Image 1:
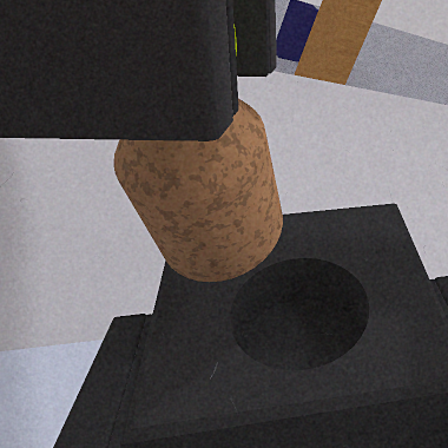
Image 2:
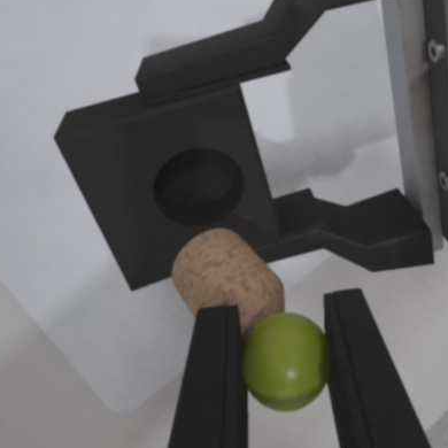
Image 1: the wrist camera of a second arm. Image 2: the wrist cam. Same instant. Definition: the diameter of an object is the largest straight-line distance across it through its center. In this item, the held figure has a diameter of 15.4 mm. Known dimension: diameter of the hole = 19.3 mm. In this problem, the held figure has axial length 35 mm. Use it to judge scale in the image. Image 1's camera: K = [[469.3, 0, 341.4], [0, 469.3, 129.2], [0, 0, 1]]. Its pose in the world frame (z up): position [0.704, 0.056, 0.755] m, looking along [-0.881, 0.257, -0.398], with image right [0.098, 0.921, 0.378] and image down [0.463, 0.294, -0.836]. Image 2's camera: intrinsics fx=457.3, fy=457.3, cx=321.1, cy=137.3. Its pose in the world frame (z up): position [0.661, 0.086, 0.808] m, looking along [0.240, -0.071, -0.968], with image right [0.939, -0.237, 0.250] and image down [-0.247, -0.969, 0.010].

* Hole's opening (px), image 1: (300, 306)
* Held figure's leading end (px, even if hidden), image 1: (223, 226)
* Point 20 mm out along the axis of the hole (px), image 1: (293, 188)
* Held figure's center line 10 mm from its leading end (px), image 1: (204, 178)
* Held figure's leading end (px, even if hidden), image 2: (208, 262)
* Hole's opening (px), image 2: (200, 188)
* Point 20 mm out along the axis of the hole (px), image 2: (210, 241)
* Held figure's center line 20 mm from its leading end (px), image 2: (259, 325)
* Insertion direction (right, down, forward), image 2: [-0.32, -0.38, 0.87]
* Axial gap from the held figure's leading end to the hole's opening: 14 mm
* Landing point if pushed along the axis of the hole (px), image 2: (202, 225)
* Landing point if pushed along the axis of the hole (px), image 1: (234, 302)
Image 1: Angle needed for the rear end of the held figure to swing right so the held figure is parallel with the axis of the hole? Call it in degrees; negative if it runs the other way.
+5
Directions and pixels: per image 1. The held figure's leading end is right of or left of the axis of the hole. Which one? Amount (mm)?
Left, 9 mm
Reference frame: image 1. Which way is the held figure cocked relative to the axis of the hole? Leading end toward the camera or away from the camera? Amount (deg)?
Away, 17 deg
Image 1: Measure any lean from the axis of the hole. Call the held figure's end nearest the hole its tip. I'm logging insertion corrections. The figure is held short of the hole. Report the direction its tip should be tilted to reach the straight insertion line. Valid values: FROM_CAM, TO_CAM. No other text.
TO_CAM
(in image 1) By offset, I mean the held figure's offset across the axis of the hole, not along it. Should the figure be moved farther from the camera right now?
No
